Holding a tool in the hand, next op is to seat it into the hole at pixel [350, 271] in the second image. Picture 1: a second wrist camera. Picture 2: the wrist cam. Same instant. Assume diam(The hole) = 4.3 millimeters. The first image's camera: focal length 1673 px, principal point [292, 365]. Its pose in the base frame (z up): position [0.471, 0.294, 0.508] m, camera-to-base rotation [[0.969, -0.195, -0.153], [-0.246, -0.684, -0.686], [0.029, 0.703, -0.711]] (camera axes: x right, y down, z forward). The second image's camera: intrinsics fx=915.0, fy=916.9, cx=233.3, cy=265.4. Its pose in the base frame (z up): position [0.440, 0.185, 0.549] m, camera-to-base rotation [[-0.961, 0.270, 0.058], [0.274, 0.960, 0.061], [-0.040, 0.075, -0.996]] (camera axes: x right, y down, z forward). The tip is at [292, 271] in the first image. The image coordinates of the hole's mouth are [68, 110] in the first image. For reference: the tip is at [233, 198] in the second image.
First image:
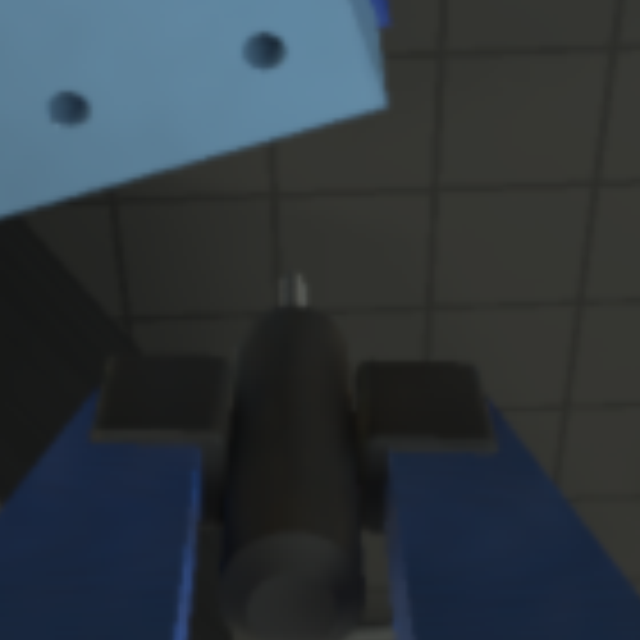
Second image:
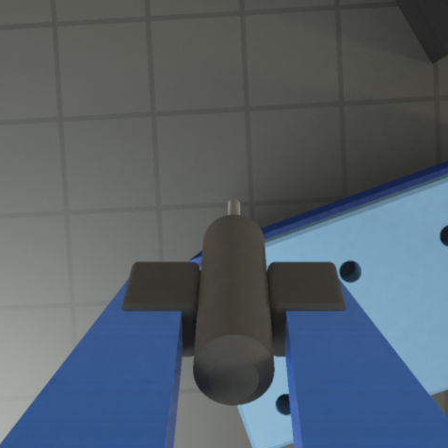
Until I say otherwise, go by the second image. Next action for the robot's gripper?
Tilt the tool's tail end 2° left and 20° up in the image, pivoting on its tip. Move the tool 22.3 mm right and 14.1 mm down in the image. Then guide it straight in.
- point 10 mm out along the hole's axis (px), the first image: [61, 173]
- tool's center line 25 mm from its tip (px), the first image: [292, 373]
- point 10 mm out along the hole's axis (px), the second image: [355, 276]
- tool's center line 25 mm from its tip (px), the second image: [233, 252]
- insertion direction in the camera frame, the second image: [0.04, -0.07, 1.00]
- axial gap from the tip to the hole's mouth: 8.0 mm
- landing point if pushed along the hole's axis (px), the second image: [235, 198]
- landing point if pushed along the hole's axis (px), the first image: [289, 221]
